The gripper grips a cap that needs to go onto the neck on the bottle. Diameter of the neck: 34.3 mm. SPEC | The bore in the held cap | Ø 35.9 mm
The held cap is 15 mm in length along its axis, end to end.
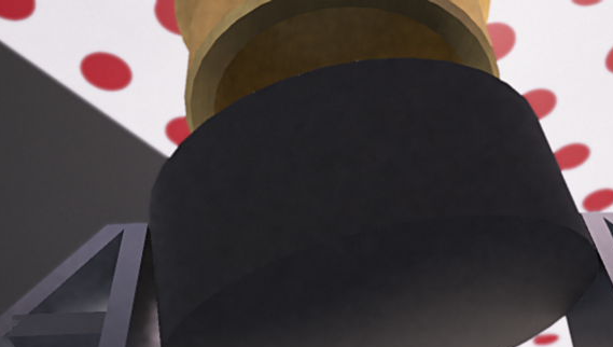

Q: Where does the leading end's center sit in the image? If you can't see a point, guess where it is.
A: (351,199)

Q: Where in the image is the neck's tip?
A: (345,119)

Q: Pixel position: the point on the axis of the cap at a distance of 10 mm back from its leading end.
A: (374,286)

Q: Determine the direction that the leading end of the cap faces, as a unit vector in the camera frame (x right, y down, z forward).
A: [-0.22, -0.86, 0.46]

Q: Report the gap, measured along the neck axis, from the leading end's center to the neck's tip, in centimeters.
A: 1.02 cm

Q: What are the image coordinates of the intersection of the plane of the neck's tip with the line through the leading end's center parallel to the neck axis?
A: (345,128)

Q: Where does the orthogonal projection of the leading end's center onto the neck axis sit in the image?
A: (352,190)

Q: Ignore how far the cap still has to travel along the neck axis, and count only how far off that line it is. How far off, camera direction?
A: 1.3 mm too far from the camera.

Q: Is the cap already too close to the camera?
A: No

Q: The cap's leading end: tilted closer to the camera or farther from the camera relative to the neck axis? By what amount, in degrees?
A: Closer, 8 degrees

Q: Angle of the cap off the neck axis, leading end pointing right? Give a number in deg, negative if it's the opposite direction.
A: -8

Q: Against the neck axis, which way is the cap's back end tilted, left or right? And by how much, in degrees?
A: Right, 8 degrees
